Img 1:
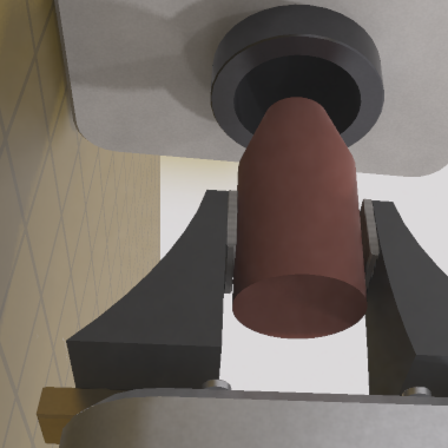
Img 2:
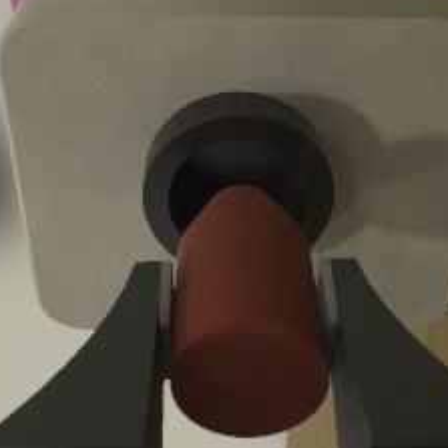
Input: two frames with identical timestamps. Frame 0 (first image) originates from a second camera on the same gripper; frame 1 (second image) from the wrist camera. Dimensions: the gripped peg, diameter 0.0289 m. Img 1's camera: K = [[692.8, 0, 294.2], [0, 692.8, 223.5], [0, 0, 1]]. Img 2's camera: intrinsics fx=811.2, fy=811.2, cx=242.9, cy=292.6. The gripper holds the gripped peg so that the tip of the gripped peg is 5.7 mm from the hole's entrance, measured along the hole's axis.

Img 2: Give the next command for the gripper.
It's lined up and straight, so slide it straight in.
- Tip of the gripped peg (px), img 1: [295, 120]
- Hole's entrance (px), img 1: [297, 104]
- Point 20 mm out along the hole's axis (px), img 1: [298, 162]
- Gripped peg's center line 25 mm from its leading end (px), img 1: [297, 196]
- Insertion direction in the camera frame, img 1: [-0.01, -0.82, 0.58]
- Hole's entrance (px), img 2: [238, 202]
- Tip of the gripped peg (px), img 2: [241, 215]
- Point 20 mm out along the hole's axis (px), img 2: [240, 251]
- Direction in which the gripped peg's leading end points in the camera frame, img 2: [-0.03, -0.62, 0.78]
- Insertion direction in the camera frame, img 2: [-0.03, -0.62, 0.78]
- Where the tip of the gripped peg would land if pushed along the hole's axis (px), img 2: [240, 202]
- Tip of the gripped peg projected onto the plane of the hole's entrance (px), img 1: [295, 104]
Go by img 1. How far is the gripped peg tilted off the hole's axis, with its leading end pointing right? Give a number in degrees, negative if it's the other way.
0
